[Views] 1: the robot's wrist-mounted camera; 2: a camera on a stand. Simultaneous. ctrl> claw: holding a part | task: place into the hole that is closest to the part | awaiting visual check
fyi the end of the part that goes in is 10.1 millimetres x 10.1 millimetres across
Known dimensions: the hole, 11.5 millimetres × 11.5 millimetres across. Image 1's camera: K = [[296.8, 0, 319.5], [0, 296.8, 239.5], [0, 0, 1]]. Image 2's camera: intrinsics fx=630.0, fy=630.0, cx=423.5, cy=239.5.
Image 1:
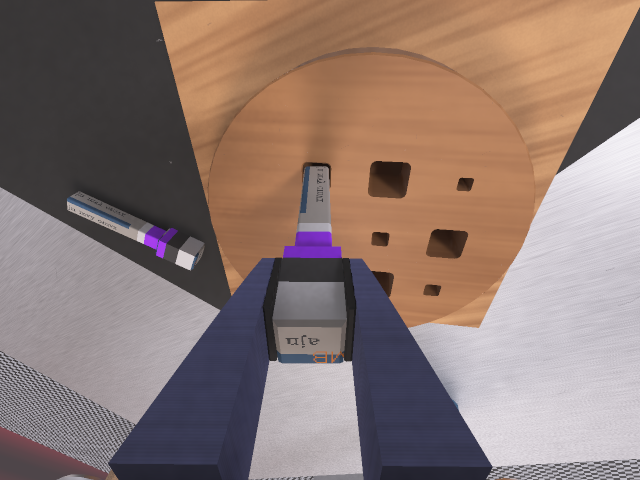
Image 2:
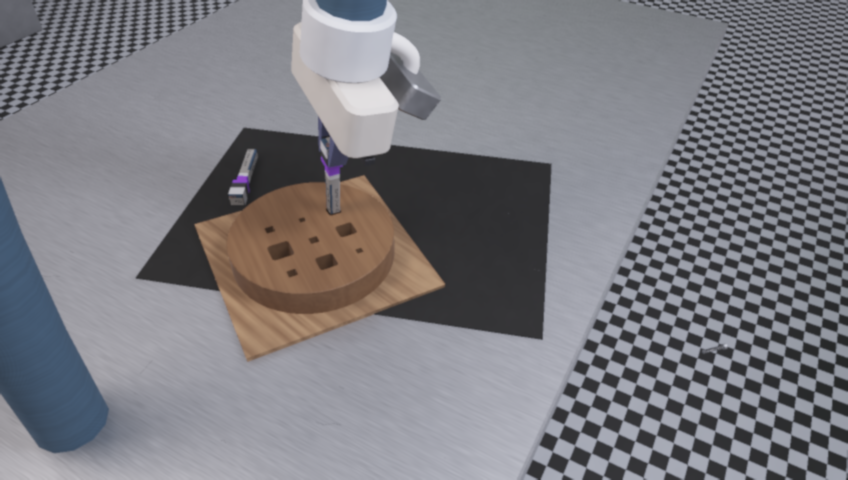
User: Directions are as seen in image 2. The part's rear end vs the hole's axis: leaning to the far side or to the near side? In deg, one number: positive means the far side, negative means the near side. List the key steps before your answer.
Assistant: Tip at (333, 208)
50 mm back along its center line: (332, 169)
If it were straight, that would be at (329, 164)
The difference has a component of 4.2 px to the near side
At about 0.68 px/mm, that's 4.2 / 0.68 = 6.2 mm
Its rear end leans asin(6.2 / 50) = 7° that way, so its tip points to the far side
Final answer: -7

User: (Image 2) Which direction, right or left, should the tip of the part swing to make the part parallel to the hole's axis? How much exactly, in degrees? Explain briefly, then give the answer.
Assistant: Tip at (333, 208)
50 mm back along its center line: (332, 169)
If it were straight, that would be at (329, 164)
The difference has a component of 2.8 px right
At about 1.16 px/mm, that's 2.8 / 1.16 = 2.4 mm
Its rear end leans asin(2.4 / 50) = 3° that way, so its tip points left
Final answer: 3 degrees right

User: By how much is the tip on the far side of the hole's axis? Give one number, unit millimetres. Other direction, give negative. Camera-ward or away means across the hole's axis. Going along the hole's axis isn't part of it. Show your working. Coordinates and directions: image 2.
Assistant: Image 2: tip at (333, 208), hole at (333, 210)
Image 1: tip at (316, 178), hole at (316, 176)
Let g be the gap along the axis, d the offset away from image 2's camera, and s the offset to the right in image 2
s ≈ 0.2 mm
In image 2 it looks 1.2 mm out along the axis: 0.77 g + 0.64 d = 1.2
In image 1 it looks 0.3 mm across the axis (right is positive): -1.0 d - 0.01 s = 0.3
Solving: g = 1.8 mm, d = -0.3 mm
Final answer: -0.3
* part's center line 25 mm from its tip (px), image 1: (315, 207)
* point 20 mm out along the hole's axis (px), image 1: (308, 198)
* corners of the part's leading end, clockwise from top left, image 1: (304, 166), (328, 166), (328, 189), (304, 188)
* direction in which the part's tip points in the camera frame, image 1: [0.01, -0.59, 0.81]
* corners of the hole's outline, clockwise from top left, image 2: (325, 208), (336, 205), (341, 212), (329, 215)
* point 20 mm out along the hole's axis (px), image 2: (331, 193)
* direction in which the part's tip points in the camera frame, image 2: [-0.09, 0.65, 0.75]
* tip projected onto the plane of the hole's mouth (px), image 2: (333, 210)
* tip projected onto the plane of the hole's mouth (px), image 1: (317, 176)
